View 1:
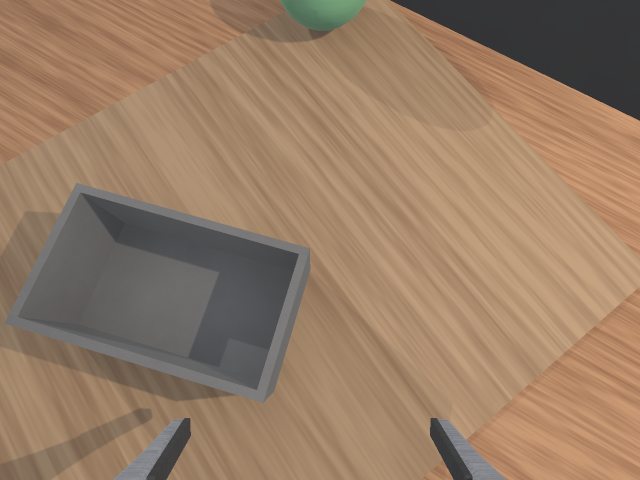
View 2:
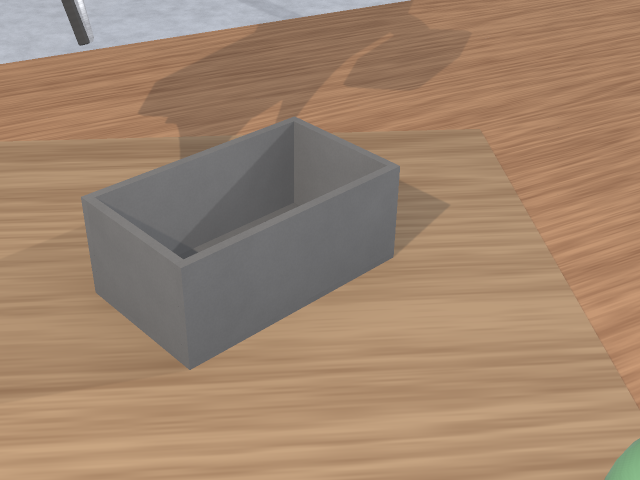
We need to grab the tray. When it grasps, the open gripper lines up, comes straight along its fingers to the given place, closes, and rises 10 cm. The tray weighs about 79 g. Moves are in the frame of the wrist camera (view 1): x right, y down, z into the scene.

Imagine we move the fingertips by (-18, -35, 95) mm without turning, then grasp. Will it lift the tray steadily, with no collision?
Yes.

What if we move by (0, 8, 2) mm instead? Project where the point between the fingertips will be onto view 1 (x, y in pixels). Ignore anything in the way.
(311, 452)

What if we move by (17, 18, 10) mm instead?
(372, 472)

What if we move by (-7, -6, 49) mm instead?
(297, 350)
